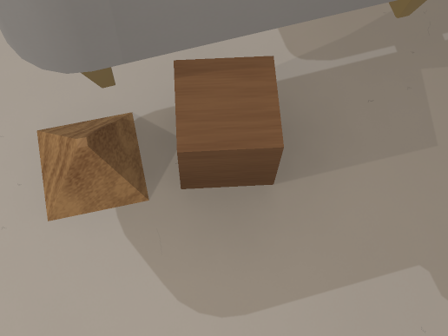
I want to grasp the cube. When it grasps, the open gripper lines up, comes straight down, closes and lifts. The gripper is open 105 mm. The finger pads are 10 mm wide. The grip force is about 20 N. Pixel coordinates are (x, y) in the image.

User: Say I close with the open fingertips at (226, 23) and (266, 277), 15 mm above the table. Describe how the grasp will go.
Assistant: It's held firmly, and lifts cleanly.
